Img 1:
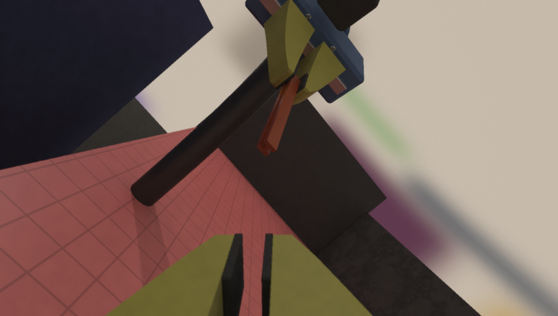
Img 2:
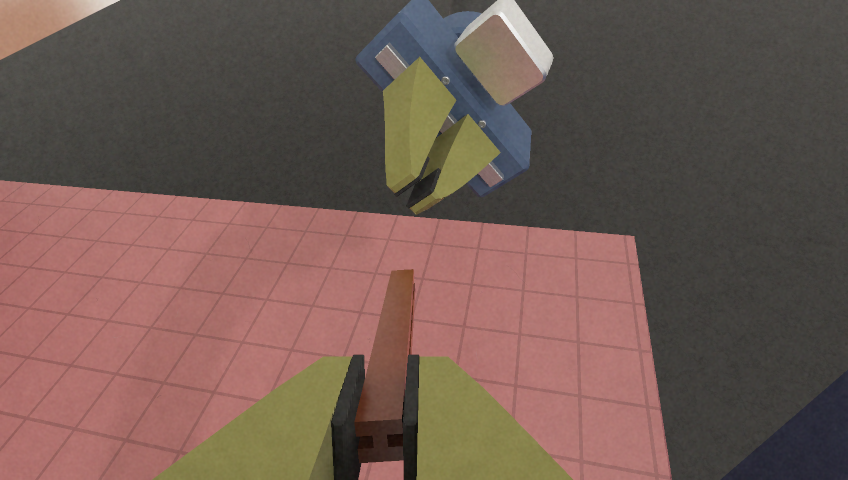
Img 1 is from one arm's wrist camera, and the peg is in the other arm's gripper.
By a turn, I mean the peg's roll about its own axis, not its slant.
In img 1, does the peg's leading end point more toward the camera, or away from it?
toward
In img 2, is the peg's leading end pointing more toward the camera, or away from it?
away
